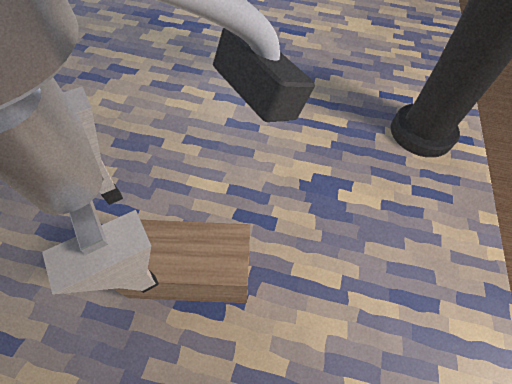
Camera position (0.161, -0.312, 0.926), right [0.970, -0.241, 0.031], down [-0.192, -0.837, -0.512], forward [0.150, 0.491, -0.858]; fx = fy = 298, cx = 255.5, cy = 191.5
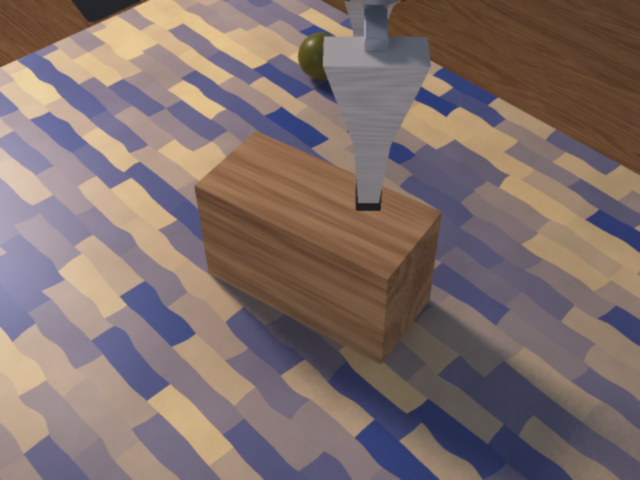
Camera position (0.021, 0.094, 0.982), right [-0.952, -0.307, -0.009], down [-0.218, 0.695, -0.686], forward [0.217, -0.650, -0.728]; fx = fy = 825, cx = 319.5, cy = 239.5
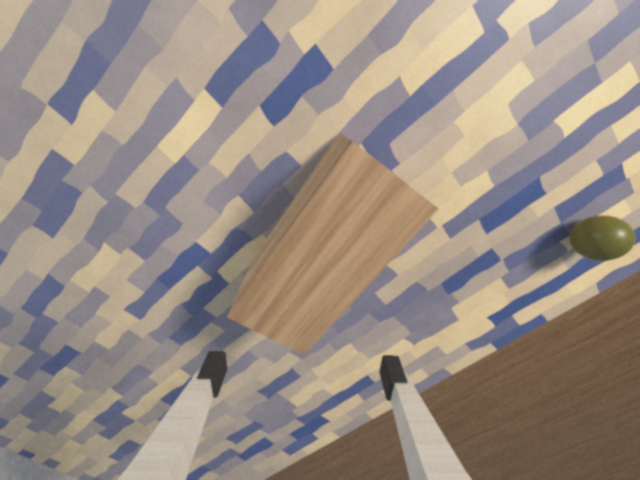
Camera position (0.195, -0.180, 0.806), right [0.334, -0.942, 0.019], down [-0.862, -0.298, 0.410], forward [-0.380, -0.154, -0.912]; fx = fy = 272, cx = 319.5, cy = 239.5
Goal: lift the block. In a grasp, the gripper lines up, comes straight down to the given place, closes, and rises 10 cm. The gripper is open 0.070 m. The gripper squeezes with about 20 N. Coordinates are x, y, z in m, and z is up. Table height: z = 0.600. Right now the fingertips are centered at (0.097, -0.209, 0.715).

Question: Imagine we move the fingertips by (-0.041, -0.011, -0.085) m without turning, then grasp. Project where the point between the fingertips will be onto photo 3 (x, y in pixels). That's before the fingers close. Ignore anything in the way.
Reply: (304, 313)

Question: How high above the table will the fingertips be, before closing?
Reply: 0.030 m

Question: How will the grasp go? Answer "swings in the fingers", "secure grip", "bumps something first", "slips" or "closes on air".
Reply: slips
